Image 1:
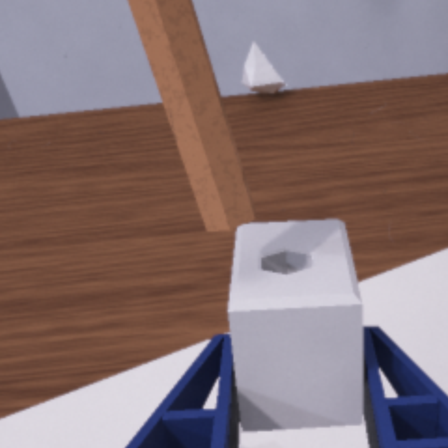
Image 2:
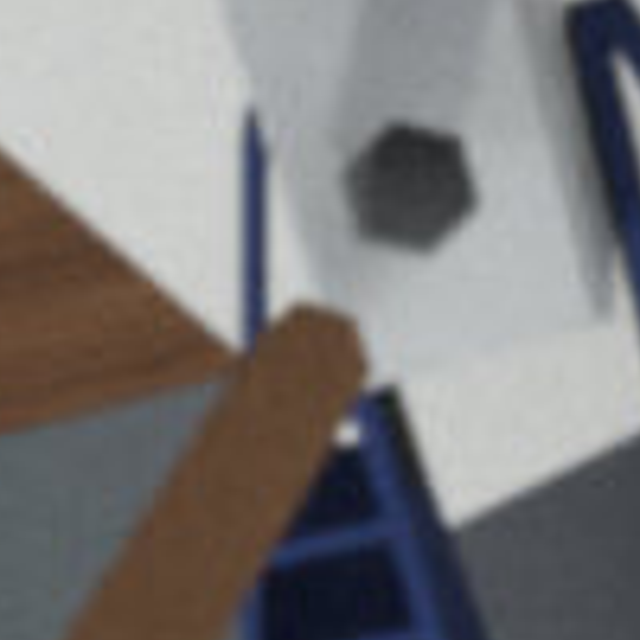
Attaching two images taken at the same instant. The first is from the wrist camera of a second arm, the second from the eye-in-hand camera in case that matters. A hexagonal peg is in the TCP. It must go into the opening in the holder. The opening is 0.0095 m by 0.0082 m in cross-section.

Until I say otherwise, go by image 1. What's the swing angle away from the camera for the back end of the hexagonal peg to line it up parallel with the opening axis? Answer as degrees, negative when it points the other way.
-2
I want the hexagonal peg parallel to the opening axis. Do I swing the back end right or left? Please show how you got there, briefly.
Leading end at x=231, y=220
20 mm back along its center line: x=185, y=78
If it were straight, that would be at x=216, y=74
The difference has a component of 31.3 px left
At about 7.76 px/mm, that's 31.3 / 7.76 = 4.0 mm
Its back end leans asin(4.0 / 20) = 12° that way, so its leading end points right
Answer: right
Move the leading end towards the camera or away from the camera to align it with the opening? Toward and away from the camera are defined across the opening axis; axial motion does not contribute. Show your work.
Image 1: leading end at x=231, y=220, opening at x=286, y=260
Image 2: leading end at x=315, y=353, opening at x=410, y=189
Let g be the gap along the axis, d the offset away from image 1's camera, and s the offset to the right in image 1
s ≈ -7.7 mm
In image 1 it looks 6.2 mm out along the axis: 0.91 g + 0.41 d + 0.02 s = 6.2
In image 2 it looks 10.9 mm out along the axis: 0.39 g - 0.83 d - 0.4 s = 10.9
Solving: g = 9.3 mm, d = -5.1 mm
Answer: away
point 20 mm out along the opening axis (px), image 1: x=278, y=132
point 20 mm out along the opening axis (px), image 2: x=391, y=322
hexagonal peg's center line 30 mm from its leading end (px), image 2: x=169, y=595
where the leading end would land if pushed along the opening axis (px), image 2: x=326, y=293
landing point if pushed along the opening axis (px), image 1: x=237, y=278
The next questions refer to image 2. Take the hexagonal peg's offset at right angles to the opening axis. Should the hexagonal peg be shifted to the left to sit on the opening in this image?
No
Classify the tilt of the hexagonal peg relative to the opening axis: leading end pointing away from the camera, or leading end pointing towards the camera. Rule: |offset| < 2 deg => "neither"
towards
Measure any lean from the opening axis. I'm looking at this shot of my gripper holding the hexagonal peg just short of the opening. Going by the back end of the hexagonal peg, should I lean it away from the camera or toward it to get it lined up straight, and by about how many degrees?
Toward the camera, 4°
